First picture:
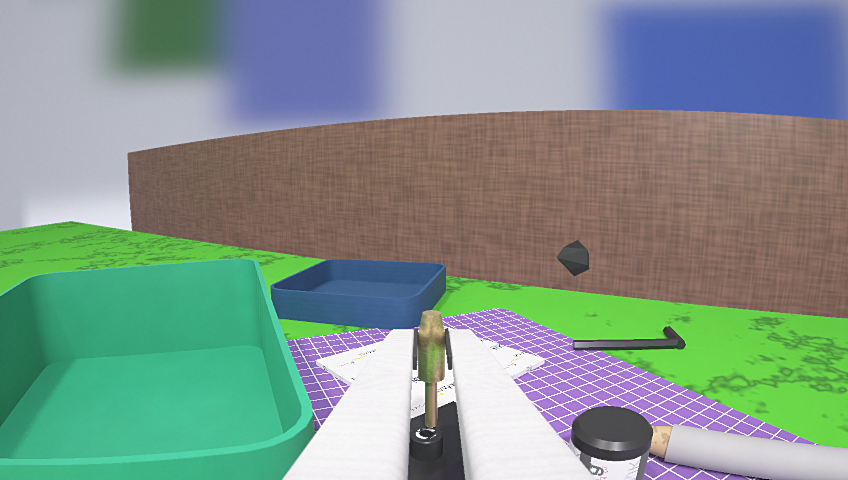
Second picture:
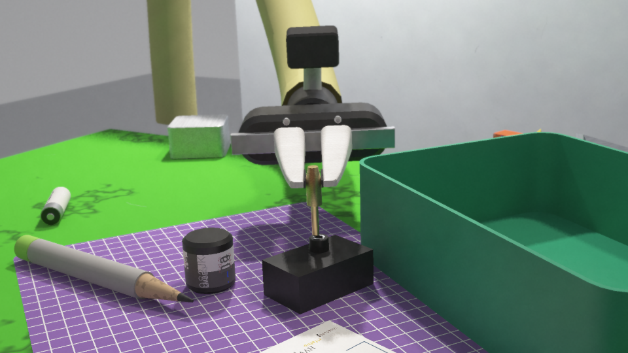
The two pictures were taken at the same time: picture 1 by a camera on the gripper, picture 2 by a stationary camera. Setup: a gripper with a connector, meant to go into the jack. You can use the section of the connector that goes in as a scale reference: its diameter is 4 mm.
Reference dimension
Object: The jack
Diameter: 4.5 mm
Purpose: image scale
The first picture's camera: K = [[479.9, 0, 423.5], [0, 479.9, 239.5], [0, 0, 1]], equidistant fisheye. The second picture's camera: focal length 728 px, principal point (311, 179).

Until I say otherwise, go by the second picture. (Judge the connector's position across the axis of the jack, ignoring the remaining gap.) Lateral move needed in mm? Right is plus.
1.6 mm
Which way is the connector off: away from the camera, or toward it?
toward
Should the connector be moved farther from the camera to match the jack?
Yes
